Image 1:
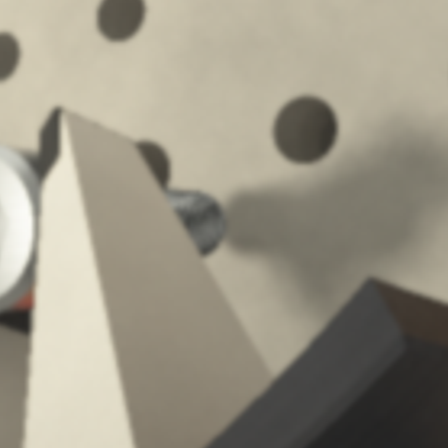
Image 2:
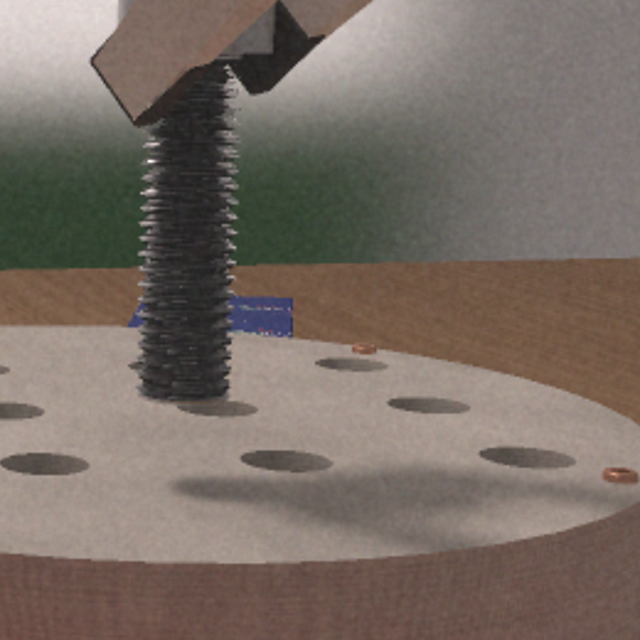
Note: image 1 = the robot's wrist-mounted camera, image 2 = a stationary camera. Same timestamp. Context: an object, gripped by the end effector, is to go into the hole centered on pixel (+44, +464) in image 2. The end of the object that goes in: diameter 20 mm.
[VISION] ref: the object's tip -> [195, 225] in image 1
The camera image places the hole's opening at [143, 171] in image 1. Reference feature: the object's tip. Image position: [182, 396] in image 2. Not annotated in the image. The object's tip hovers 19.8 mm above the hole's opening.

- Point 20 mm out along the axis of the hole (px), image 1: [110, 168]
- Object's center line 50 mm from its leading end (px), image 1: [94, 228]
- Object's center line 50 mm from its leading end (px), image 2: [190, 159]
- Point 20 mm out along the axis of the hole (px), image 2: [46, 377]
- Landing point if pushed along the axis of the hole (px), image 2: [179, 487]
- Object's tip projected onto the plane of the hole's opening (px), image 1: [224, 223]
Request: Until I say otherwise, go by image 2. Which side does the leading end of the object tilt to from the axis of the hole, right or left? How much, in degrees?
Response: 0°
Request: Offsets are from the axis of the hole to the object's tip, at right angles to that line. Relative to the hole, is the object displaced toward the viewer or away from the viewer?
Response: Toward the viewer
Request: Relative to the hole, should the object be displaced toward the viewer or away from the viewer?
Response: Away from the viewer
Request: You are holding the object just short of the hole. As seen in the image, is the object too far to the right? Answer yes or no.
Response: Yes
